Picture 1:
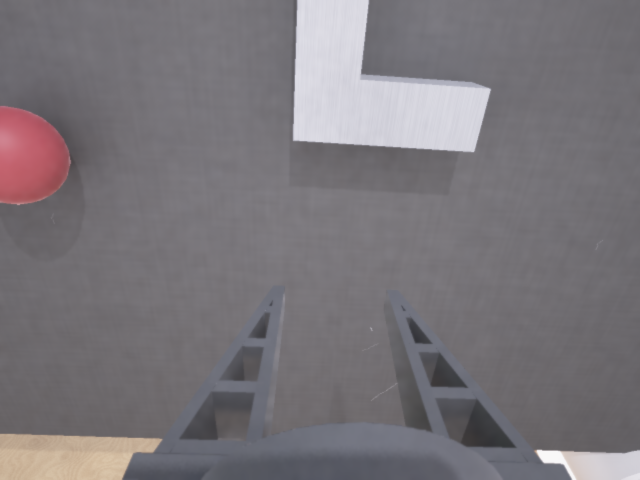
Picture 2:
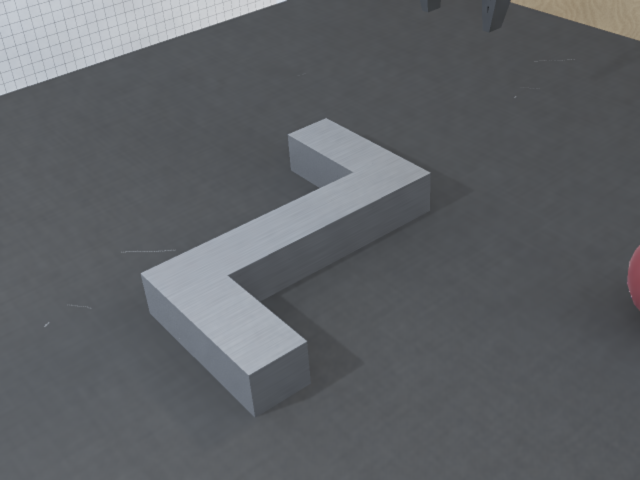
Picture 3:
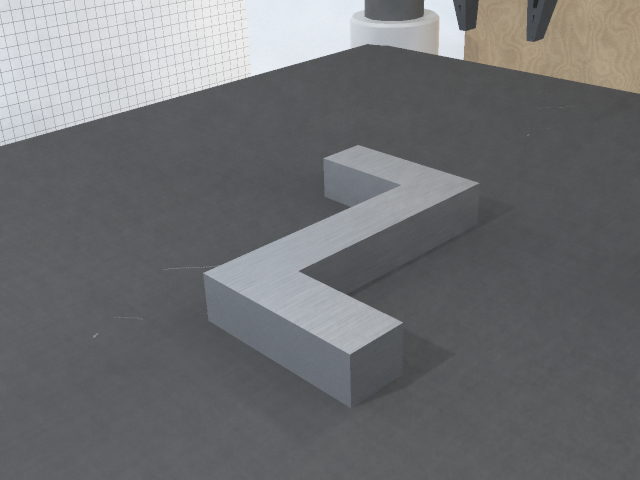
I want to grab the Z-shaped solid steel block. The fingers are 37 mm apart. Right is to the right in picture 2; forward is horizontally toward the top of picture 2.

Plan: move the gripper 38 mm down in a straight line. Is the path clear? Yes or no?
Yes
